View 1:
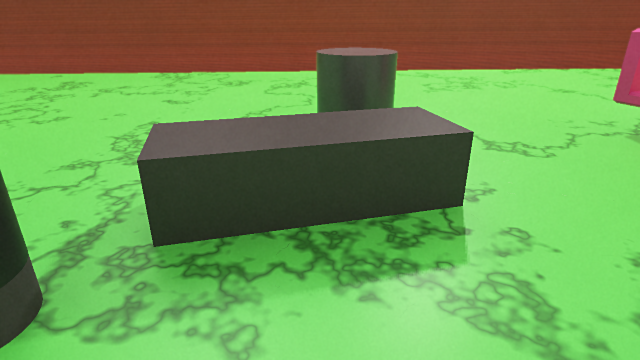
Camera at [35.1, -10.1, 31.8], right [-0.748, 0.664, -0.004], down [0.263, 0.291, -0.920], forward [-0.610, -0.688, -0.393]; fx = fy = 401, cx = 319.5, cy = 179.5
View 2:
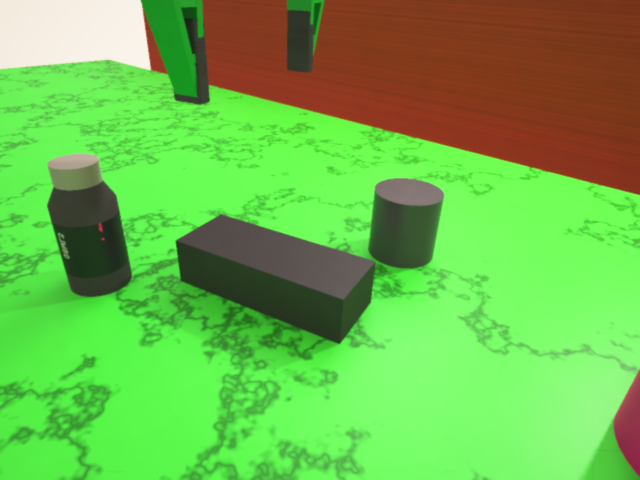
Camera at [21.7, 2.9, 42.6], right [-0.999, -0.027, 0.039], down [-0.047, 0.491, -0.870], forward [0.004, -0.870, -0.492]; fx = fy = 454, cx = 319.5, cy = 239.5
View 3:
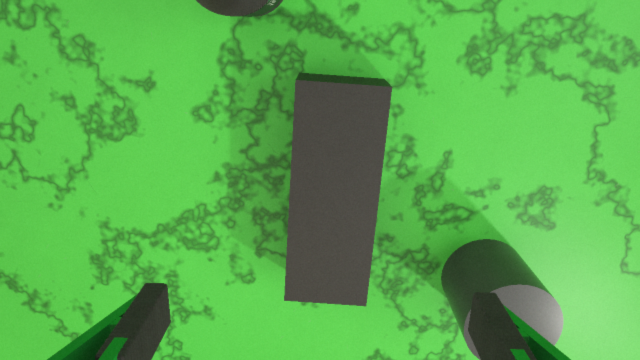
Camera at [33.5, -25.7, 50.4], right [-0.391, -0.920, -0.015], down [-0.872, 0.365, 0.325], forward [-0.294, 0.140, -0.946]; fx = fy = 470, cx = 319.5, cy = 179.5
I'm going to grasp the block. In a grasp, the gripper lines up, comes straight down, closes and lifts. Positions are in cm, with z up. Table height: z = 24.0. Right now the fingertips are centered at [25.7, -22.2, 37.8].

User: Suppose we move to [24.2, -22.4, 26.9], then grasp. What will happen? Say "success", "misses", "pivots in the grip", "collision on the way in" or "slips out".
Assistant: success

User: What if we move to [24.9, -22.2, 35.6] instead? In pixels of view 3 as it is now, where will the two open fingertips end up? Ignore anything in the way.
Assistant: [199, 286] and [459, 294]

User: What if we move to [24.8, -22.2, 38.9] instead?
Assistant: [174, 348] and [491, 357]
